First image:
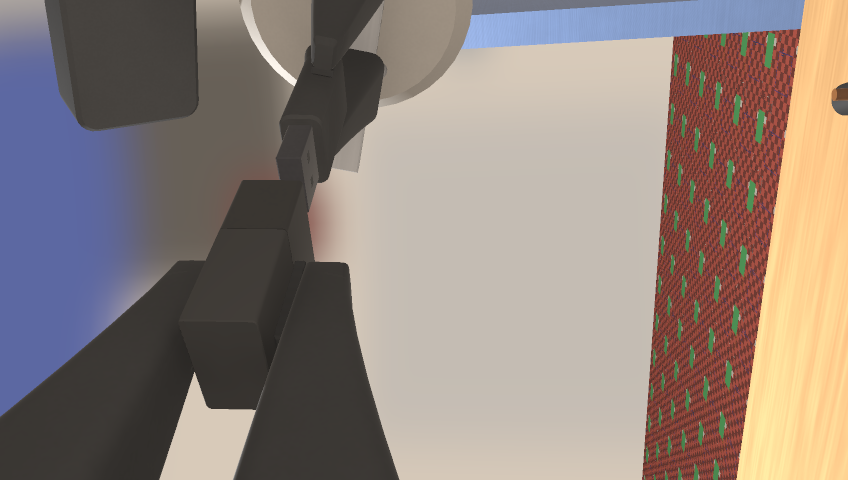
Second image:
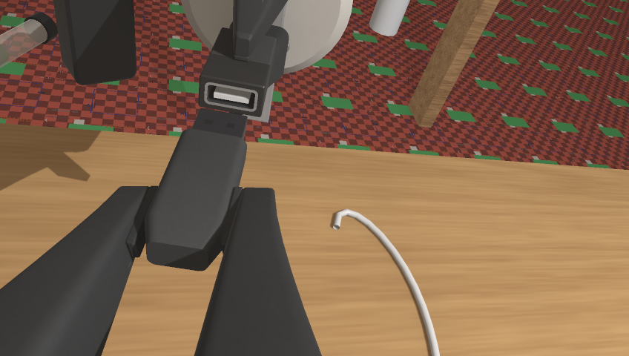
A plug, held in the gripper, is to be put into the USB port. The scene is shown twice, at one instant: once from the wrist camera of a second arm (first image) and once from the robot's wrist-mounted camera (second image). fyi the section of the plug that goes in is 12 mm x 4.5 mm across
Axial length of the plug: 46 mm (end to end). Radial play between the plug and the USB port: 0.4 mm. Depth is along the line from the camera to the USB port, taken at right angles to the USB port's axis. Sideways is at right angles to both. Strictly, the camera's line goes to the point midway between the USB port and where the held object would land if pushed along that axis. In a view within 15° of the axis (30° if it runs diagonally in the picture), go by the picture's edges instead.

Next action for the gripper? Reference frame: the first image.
It's lined up and straight, so guide it straight in.

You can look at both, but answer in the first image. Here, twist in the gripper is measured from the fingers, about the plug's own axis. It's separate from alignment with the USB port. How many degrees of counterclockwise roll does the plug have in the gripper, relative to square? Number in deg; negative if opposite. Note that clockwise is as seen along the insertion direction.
-11.7

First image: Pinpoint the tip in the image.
(292, 186)

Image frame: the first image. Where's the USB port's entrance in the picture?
(279, 222)

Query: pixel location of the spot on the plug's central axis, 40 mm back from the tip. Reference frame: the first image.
(326, 87)

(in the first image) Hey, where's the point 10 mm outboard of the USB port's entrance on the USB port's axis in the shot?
(291, 189)

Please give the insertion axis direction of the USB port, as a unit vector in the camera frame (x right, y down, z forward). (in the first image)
[-0.04, 0.62, -0.78]

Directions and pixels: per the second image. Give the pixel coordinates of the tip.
(223, 118)

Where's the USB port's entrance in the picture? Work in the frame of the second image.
(231, 97)

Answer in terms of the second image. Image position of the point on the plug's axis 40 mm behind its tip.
(185, 231)

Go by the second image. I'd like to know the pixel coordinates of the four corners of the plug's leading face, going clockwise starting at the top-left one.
(200, 107), (247, 115), (246, 130), (199, 121)

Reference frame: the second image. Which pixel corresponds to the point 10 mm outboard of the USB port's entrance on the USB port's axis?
(224, 117)

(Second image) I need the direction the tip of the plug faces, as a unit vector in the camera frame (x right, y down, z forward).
[0.04, -0.63, 0.77]

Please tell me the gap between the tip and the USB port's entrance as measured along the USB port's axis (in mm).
11 mm

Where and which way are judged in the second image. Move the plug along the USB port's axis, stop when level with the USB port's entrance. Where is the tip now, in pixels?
(230, 97)

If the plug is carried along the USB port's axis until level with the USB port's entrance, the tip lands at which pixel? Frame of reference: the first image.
(280, 222)
